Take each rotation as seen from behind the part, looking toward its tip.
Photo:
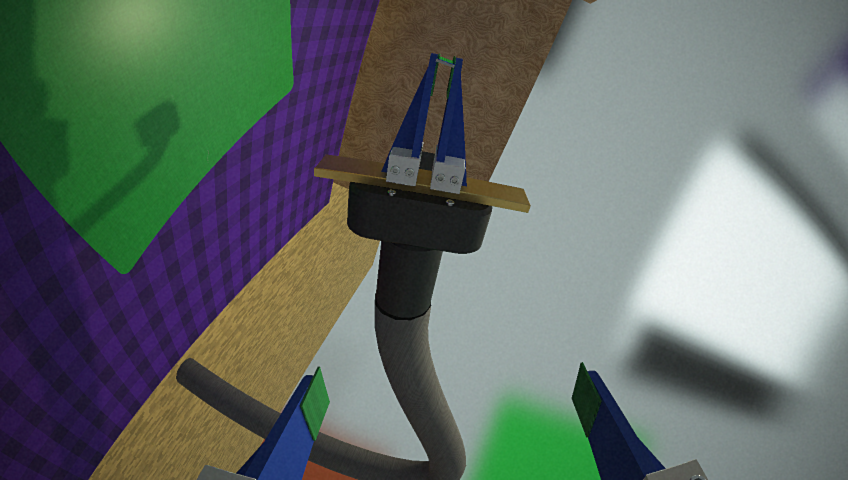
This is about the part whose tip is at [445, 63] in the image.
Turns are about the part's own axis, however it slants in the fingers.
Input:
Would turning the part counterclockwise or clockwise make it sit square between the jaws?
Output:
Clockwise
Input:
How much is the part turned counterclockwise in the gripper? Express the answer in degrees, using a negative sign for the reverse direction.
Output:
10
